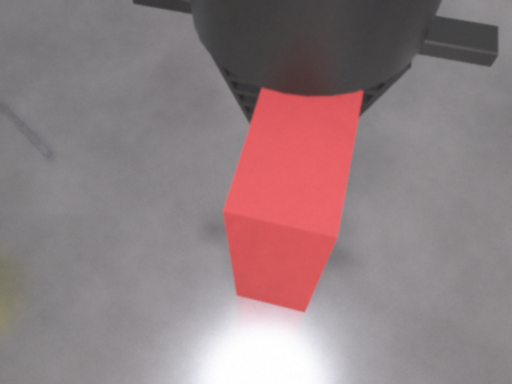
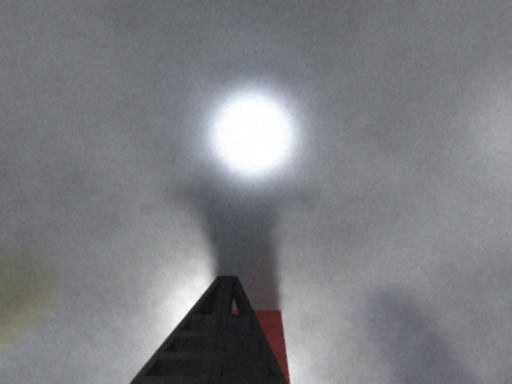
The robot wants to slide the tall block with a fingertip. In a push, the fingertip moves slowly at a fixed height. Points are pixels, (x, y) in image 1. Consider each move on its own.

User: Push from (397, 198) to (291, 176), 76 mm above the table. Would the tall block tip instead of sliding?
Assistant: Yes.

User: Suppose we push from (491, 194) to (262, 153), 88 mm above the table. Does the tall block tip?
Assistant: Yes
